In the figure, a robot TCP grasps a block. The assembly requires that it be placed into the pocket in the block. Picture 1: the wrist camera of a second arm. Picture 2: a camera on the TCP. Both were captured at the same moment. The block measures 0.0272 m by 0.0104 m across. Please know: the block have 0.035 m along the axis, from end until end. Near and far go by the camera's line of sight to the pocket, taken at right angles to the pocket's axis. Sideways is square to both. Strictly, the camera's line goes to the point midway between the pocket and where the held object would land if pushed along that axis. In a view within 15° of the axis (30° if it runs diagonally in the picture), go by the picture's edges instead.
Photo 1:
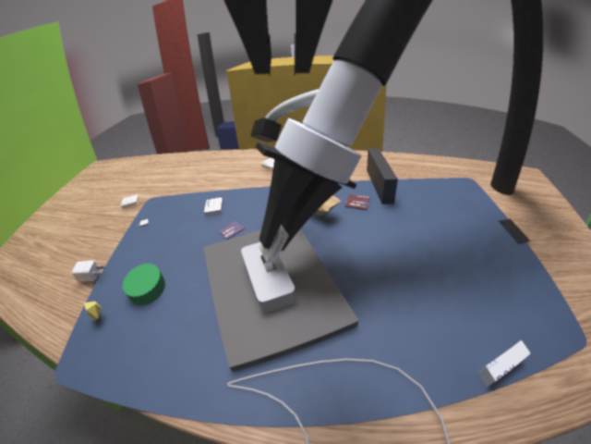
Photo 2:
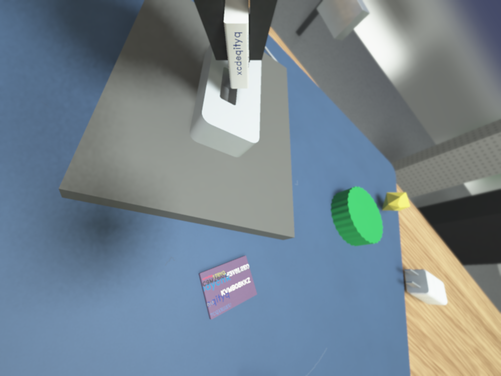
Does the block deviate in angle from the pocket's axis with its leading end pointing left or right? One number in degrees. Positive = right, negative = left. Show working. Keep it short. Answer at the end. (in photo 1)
Leading end at (266, 254)
20 mm back along its center line: (273, 239)
If it were straight, that would be at (263, 240)
The difference has a component of 10.4 px right
At about 0.97 px/mm, that's 10.4 / 0.97 = 10.7 mm
Its tail end leans asin(10.7 / 20) = 32° that way, so its leading end points left
=> -32

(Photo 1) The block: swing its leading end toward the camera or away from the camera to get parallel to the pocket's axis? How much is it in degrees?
Away, 9 degrees

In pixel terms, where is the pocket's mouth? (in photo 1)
(268, 262)

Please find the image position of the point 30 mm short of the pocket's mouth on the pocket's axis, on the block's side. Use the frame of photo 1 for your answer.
(264, 242)

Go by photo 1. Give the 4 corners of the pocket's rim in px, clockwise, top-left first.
(259, 255), (269, 252), (276, 269), (266, 272)

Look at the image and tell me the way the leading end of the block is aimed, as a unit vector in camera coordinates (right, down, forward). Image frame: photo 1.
[-0.43, 0.83, 0.34]

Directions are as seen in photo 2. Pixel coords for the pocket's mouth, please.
(229, 85)

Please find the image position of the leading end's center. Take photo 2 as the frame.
(240, 71)

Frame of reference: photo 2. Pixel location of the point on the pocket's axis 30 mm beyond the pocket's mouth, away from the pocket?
(256, 46)

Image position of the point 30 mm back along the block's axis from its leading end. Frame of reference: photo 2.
(237, 14)

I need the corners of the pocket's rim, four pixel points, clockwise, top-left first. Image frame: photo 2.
(223, 66), (238, 75), (235, 106), (219, 97)

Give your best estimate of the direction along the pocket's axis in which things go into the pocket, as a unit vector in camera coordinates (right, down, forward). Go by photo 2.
[-0.55, 0.33, 0.76]

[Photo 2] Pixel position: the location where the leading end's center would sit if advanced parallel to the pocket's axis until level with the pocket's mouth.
(230, 85)

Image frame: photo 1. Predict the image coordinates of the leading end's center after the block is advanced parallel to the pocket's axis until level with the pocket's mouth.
(267, 262)

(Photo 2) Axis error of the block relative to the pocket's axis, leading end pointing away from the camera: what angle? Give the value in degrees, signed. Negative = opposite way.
15

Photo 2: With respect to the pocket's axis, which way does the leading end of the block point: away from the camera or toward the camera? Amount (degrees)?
Away, 15 degrees
